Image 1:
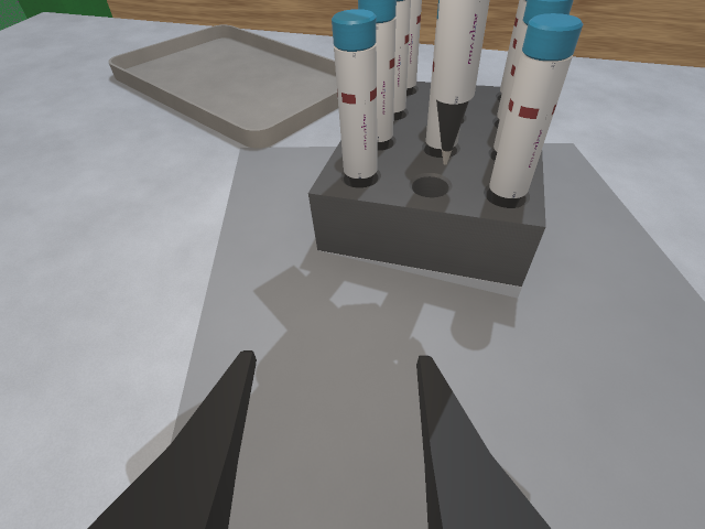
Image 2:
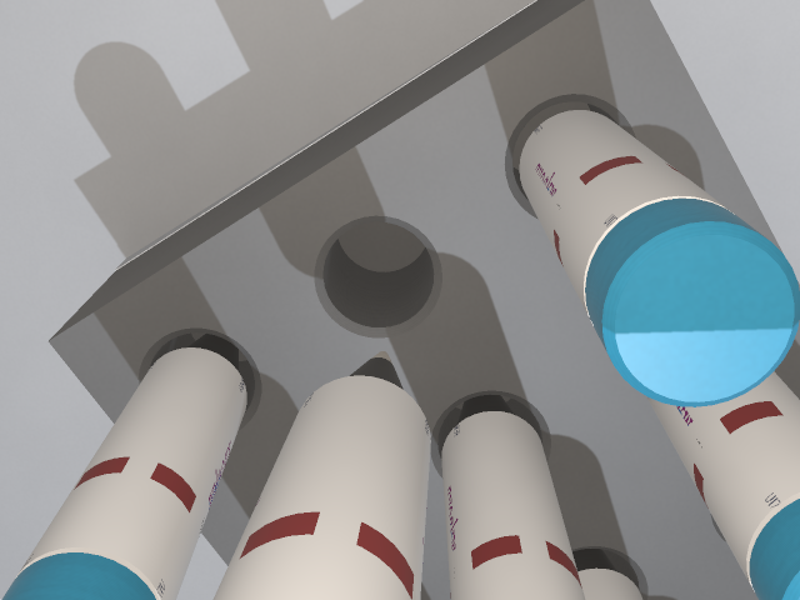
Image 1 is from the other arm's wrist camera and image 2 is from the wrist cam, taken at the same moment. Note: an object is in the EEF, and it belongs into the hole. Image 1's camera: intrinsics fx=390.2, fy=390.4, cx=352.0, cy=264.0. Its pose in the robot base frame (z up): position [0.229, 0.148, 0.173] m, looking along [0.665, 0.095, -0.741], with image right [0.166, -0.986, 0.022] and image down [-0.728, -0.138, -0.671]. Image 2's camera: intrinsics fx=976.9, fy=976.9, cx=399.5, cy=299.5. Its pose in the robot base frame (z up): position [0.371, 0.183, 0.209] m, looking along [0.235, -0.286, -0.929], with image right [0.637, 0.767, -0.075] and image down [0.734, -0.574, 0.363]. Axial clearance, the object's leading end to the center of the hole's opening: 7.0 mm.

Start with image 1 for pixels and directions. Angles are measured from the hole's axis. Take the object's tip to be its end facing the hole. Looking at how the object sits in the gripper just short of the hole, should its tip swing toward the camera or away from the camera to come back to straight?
Its tip should swing 6° toward the camera.

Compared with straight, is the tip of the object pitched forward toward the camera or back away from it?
The tip is pitched back away from the camera.

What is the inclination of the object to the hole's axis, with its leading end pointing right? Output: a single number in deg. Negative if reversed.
1

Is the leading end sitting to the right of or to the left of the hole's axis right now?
Right

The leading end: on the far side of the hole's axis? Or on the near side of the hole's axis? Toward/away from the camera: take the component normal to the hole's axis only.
Far side
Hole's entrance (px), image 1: x=430, y=184
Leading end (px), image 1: x=445, y=163
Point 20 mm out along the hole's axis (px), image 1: x=434, y=151
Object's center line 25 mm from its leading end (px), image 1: x=450, y=122
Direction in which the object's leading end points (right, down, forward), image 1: [0.09, 0.61, 0.79]
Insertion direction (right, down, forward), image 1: [0.05, 0.69, 0.72]
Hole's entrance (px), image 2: x=378, y=278
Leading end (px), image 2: x=383, y=356
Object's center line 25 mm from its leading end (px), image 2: x=370, y=404
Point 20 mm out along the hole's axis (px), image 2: x=374, y=316
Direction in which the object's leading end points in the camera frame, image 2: [0.06, -0.23, 0.97]
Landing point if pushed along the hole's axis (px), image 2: x=384, y=341
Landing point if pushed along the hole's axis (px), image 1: x=443, y=175
